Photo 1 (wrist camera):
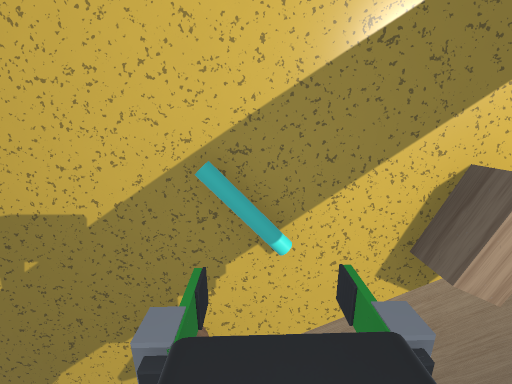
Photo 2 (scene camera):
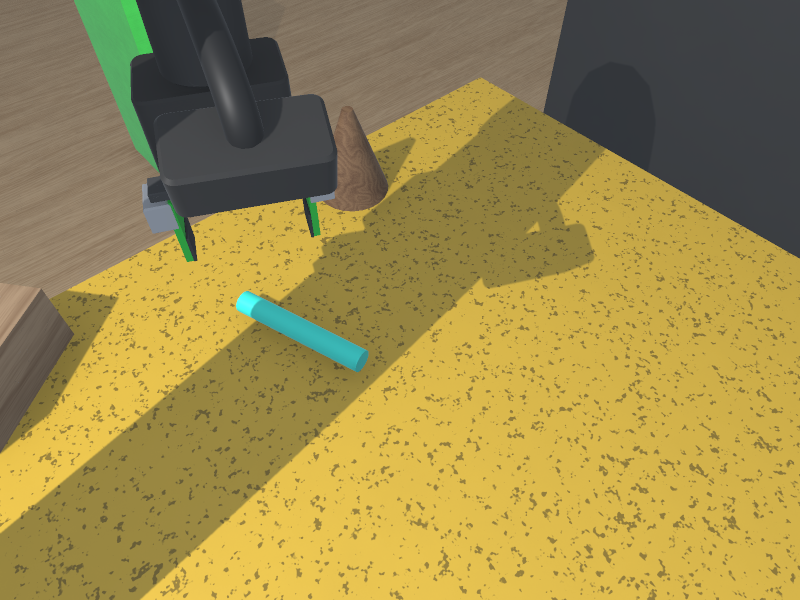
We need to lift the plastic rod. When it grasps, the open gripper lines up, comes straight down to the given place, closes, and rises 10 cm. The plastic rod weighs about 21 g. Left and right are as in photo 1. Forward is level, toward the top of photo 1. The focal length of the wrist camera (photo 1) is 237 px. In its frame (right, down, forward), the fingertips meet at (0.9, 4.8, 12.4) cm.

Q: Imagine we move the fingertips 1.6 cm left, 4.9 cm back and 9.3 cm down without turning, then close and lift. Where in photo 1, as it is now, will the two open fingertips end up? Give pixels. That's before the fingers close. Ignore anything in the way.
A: (210, 265) and (282, 264)

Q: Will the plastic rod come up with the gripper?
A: No

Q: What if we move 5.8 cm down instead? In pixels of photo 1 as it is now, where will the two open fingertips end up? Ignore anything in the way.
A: (220, 235) and (310, 233)

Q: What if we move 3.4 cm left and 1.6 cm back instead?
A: (145, 311) and (272, 307)
